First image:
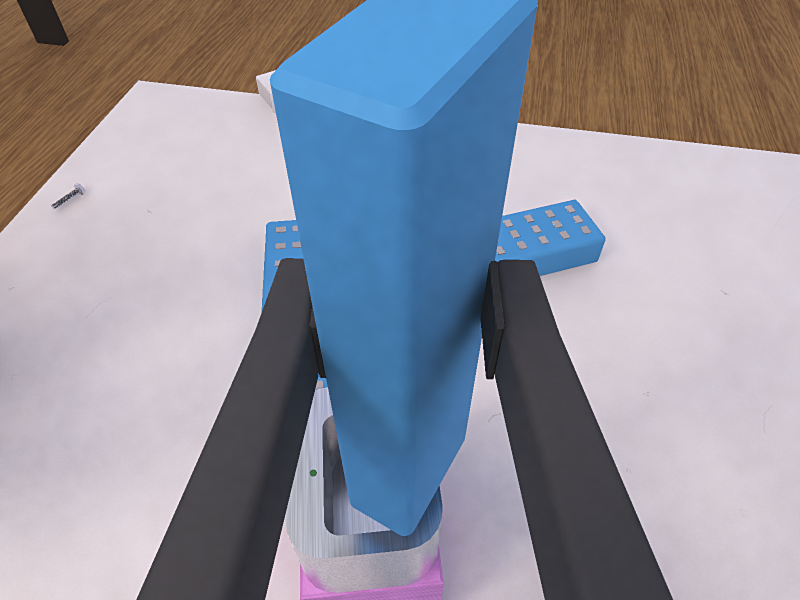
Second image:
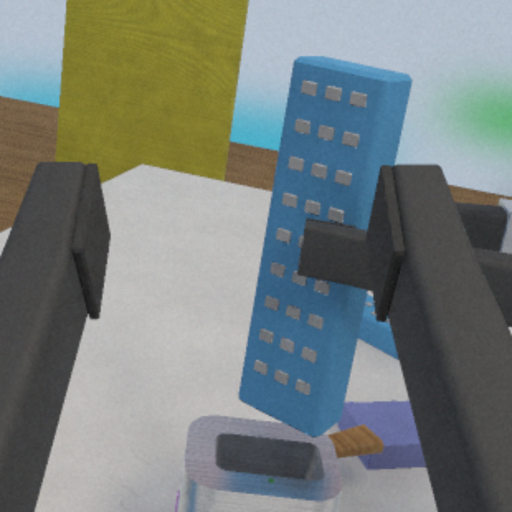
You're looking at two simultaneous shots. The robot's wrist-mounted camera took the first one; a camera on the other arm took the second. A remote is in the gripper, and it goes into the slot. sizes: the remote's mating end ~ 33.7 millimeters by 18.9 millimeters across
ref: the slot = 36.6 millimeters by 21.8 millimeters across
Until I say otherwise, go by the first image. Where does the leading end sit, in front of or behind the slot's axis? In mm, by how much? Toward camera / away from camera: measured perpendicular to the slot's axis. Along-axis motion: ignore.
5.7 mm in front

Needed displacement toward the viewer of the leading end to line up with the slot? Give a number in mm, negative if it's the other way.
-5.7

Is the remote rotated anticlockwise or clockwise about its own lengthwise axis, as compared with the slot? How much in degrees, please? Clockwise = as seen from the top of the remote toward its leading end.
36° clockwise

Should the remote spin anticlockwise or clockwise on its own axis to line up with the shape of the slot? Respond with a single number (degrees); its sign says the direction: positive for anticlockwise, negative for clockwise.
+36

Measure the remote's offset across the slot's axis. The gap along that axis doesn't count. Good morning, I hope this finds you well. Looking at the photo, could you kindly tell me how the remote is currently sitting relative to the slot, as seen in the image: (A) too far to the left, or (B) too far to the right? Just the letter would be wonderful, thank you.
B

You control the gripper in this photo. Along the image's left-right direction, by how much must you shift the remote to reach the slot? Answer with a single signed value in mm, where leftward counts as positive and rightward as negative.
+13.3 mm

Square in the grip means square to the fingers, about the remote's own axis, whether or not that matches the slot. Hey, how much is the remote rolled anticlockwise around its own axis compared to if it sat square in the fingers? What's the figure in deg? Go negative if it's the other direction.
-29

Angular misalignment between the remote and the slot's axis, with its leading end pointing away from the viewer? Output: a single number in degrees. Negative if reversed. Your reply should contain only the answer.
+1
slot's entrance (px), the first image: (361, 468)
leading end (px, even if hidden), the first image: (409, 468)
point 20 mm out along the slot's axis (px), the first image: (357, 436)
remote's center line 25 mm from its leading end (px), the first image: (409, 424)
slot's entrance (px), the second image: (269, 456)
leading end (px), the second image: (288, 410)
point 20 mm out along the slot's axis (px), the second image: (277, 404)
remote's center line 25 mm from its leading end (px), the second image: (300, 347)
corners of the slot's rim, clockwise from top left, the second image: (216, 431), (318, 443), (325, 482), (215, 469)
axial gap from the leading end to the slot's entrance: 10.3 mm
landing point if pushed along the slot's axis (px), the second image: (284, 436)
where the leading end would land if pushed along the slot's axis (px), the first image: (408, 484)

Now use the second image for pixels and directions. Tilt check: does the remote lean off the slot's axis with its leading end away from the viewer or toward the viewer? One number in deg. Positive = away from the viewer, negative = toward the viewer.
0
